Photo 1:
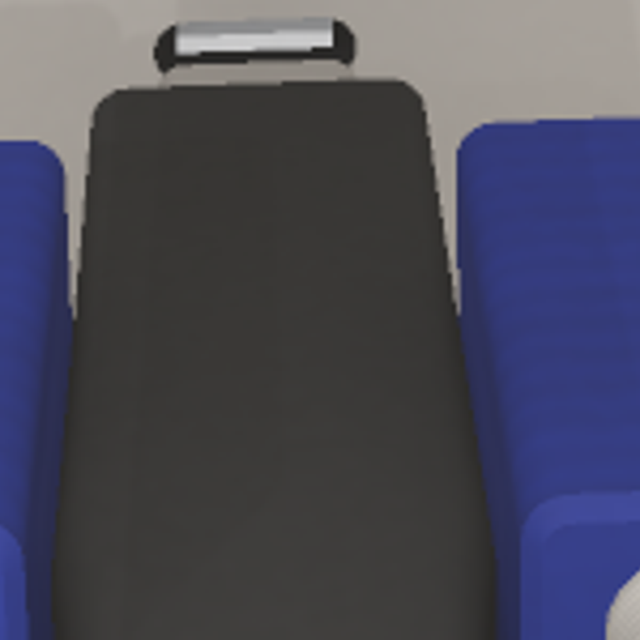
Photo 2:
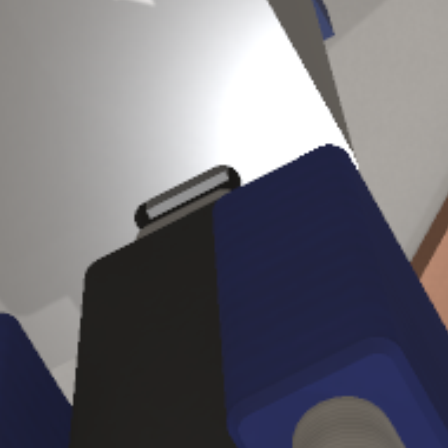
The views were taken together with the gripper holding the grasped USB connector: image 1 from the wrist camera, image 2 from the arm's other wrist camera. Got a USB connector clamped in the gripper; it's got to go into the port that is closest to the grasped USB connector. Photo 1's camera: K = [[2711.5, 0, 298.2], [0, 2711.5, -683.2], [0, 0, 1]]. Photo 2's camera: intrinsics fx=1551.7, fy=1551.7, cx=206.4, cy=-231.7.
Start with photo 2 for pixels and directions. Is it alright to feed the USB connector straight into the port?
Yes. It's lined up and straight, so guide it straight in.
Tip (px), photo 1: (257, 87)
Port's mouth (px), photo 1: (255, 50)
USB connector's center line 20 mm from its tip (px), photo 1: (266, 371)
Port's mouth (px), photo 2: (187, 200)
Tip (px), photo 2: (188, 221)
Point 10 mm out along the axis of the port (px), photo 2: (190, 270)
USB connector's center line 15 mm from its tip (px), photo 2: (192, 339)
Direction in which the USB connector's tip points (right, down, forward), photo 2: [-0.03, -0.21, 0.98]
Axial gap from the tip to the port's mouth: 3.2 mm
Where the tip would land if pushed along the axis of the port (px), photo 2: (187, 200)
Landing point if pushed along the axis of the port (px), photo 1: (256, 50)
